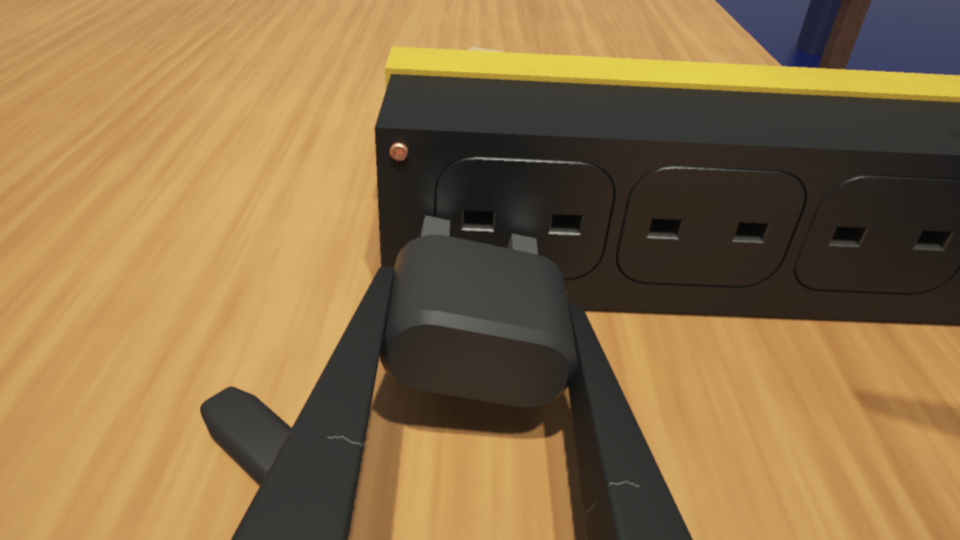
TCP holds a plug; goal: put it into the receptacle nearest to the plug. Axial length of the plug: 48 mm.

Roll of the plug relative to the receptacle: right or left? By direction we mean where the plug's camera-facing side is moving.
Right
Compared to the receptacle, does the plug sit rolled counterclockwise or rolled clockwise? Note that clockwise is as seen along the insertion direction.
Clockwise
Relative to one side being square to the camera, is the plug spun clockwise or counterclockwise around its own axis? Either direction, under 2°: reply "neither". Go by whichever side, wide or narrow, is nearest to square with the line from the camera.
Clockwise
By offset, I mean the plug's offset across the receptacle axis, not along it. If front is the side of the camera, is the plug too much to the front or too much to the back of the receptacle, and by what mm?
Too much to the back, 1.4 mm.
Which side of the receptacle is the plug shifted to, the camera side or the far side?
The far side, 1.4 mm.
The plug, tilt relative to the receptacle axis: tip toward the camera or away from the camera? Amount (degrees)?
0°
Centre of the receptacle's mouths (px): [522, 222]
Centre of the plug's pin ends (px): [479, 232]
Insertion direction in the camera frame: [0.00, -0.59, 0.81]
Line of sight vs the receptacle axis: 32°
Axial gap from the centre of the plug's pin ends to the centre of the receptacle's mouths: 1.4 mm
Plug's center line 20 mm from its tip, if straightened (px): [479, 281]
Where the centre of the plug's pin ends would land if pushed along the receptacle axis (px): [479, 229]
